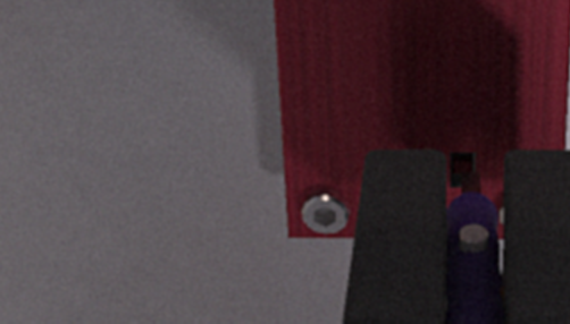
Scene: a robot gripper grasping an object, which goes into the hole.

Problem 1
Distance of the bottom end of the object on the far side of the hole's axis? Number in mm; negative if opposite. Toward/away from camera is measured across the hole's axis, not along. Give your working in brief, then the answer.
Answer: Tip at (470, 187), hole at (462, 170)
Gap along the axis ≈ 1.7 mm
Pushed straight in, it lands at (470, 179)
Its miss has a component of 8.9 px to the far side
Scale that way ≈ 6.25 px/mm
Offset = 8.9 / 6.25 = 1.4 mm
=> 1.4
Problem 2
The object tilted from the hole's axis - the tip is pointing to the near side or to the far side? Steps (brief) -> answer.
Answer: Tip at (470, 187)
20 mm back along its center line: (474, 290)
If it were straight, that would be at (471, 295)
The difference has a component of 4.6 px to the near side
At about 6.83 px/mm, that's 4.6 / 6.83 = 0.7 mm
Its rear end leans asin(0.7 / 20) = 2° that way, so its tip points to the far side
=> Far side
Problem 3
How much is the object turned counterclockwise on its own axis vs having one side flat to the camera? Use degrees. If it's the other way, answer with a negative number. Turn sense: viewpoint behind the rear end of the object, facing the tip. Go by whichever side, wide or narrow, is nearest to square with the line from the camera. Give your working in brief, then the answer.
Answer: Across its tip, its midline runs from (460, 187) to (480, 187)
Square to the camera, that would run from (460, 187) to (480, 186)
So it's rolled about 2° clockwise
=> -2
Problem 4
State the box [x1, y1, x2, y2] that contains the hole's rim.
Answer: [451, 153, 473, 186]
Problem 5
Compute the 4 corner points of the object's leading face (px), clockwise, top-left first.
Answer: (460, 171), (480, 171), (480, 202), (460, 202)
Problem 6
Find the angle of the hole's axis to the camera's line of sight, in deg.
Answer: 36
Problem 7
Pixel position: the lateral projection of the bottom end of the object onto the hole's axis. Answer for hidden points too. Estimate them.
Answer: (462, 178)
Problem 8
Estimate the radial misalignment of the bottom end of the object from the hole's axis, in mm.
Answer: 1.8
